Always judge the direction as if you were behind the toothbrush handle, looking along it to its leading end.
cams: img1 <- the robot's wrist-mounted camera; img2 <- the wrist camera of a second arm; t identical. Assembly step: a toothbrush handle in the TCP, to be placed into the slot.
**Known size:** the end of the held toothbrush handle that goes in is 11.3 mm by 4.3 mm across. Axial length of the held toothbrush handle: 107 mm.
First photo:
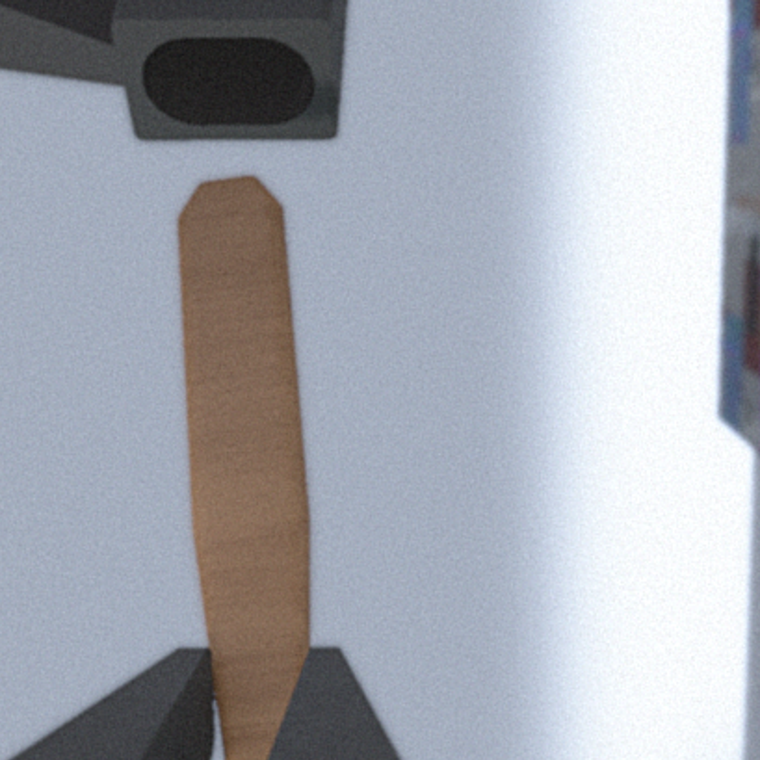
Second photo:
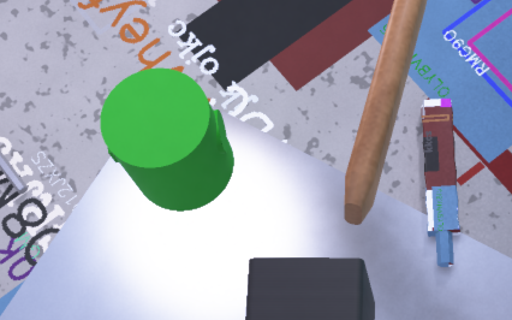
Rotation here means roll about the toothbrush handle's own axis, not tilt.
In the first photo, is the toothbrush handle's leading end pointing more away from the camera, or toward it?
away
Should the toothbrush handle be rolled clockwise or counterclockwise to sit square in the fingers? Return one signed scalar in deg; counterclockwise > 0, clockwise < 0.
-4
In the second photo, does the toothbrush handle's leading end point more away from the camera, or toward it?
toward
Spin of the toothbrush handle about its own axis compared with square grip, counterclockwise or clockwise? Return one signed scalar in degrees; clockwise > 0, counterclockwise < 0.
-4
